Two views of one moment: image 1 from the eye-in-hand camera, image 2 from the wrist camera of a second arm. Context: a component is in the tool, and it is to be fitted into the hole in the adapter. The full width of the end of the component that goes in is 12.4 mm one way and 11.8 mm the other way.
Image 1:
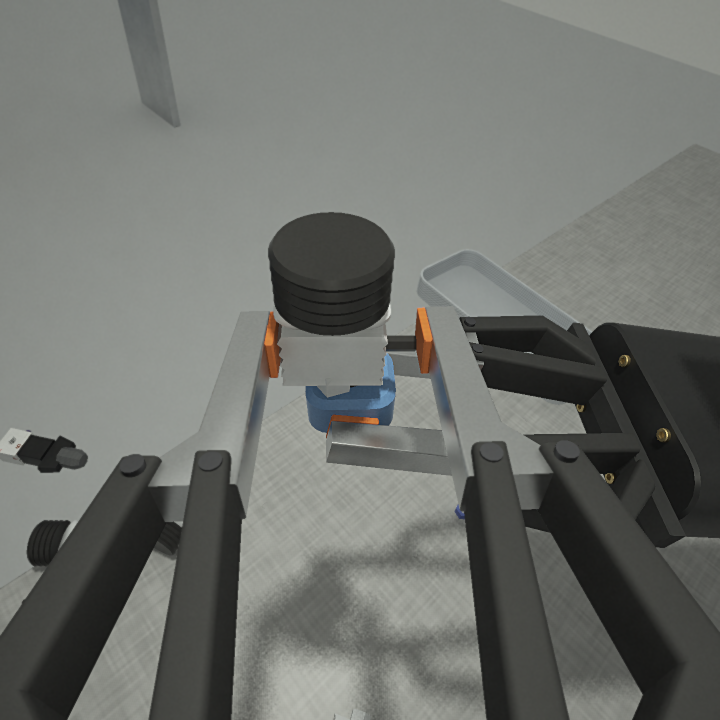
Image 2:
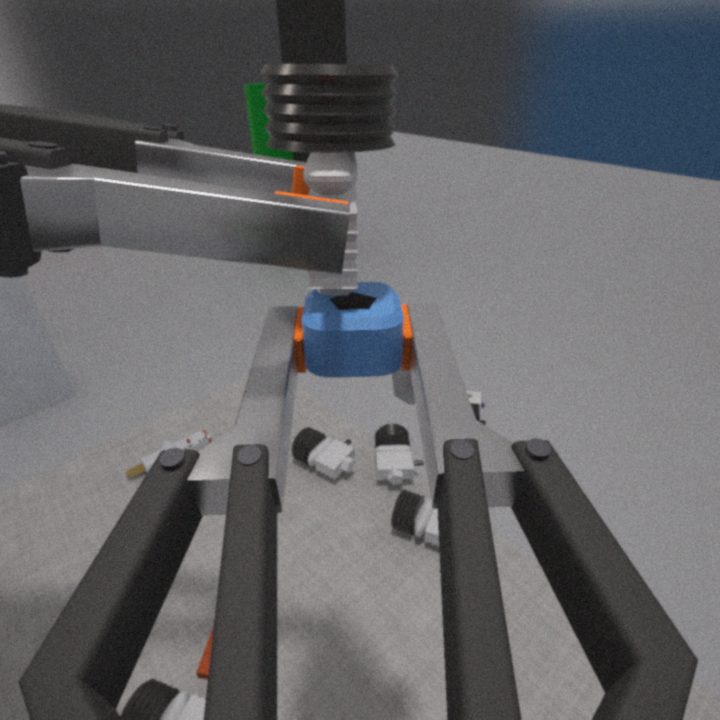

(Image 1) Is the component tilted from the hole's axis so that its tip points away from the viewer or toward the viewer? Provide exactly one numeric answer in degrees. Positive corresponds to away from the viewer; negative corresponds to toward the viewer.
-1.1

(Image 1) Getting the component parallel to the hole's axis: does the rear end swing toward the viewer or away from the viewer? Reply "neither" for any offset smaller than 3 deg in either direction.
neither

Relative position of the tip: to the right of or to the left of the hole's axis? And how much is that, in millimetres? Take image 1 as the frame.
left, 7.7 mm

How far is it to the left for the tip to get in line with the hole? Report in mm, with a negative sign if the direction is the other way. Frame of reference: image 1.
-7.7

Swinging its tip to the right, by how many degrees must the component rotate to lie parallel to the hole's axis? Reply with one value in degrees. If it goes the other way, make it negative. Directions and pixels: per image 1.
1.3

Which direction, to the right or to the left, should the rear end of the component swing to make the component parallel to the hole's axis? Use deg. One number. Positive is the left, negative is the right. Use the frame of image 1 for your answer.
1.3

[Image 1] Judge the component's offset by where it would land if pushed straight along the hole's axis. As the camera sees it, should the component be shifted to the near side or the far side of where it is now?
the far side

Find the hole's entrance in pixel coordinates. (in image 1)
(356, 372)

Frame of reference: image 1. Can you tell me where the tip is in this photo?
(333, 383)

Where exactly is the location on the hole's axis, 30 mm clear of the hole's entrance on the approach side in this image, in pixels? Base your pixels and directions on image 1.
(357, 305)

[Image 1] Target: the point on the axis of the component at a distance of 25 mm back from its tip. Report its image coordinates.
(332, 328)

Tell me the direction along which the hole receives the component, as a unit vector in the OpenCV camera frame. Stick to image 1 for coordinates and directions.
[-0.01, 0.65, 0.76]

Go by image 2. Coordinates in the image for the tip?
(334, 288)

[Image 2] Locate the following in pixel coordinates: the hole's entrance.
(353, 301)

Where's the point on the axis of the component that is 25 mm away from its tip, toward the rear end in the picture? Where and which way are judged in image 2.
(332, 197)

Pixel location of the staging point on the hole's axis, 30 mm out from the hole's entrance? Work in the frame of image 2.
(350, 184)

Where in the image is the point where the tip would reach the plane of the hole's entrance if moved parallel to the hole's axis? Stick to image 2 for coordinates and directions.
(334, 291)

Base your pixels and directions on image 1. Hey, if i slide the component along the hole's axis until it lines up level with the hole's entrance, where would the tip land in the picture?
(333, 384)

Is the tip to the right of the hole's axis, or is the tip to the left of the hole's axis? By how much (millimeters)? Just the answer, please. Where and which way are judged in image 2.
left, 5.0 mm

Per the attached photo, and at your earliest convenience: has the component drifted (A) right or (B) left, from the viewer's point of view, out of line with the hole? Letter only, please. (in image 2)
B
